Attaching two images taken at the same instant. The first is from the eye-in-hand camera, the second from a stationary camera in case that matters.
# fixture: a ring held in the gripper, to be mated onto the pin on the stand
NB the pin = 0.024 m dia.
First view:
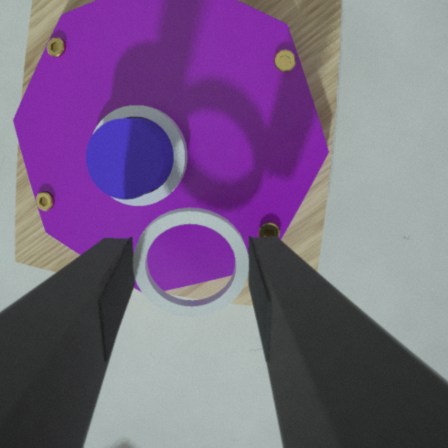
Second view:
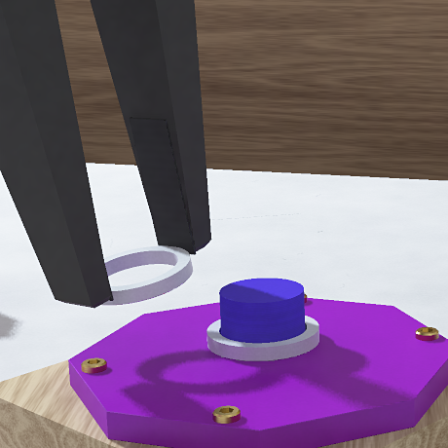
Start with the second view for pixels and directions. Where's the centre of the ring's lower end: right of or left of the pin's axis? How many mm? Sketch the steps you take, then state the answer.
Leading end at [137, 281], pin at [261, 290]
Gap along the axis ≈ 2.8 mm
Pushed straight on, it lands at [137, 291]
Its miss has a component of 123.8 px left
Scale that way ≈ 3.57 px/mm
Offset = 123.8 / 3.57 = 34.7 mm
Answer: Left, 34.7 mm

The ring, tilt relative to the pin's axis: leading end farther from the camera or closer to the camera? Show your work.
Leading end at [137, 281]
10 mm back along its center line: [129, 249]
If it were straight, that would be at [135, 247]
The difference has a component of 0.7 px closer to the camera
At about 0.94 px/mm, that's 0.7 / 0.94 = 0.7 mm
Its back end leans asin(0.7 / 10) = 4° that way, so its leading end points farther from the camera
Answer: Farther

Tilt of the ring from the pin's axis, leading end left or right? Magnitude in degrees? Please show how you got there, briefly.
Leading end at [137, 281]
10 mm back along its center line: [129, 249]
If it were straight, that would be at [135, 247]
The difference has a component of 5.6 px left
At about 3.63 px/mm, that's 5.6 / 3.63 = 1.5 mm
Its back end leans asin(1.5 / 10) = 9° that way, so its leading end points right
Answer: Right, 9°
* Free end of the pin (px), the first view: [123, 159]
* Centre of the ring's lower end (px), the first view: [191, 261]
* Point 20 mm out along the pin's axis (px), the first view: [96, 166]
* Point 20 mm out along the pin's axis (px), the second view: [259, 221]
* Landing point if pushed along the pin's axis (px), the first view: [193, 258]
